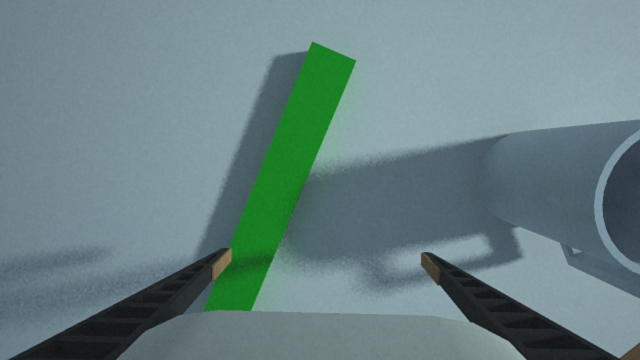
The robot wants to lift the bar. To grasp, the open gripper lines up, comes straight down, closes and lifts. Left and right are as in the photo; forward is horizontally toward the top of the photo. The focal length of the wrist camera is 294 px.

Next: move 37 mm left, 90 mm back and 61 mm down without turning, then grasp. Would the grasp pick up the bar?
No

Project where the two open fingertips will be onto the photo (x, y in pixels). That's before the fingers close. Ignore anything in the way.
[213, 335] and [345, 339]

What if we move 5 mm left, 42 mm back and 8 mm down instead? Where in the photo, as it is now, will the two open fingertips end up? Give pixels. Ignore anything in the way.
[230, 315] and [405, 320]

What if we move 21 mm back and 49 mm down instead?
[253, 259] and [398, 262]

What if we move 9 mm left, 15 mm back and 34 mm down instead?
[235, 258] and [390, 261]

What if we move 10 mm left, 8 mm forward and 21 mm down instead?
[227, 230] and [394, 233]

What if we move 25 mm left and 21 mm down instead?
[204, 242] and [370, 245]

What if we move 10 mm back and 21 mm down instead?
[242, 257] and [409, 260]

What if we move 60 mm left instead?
[126, 253] and [312, 257]
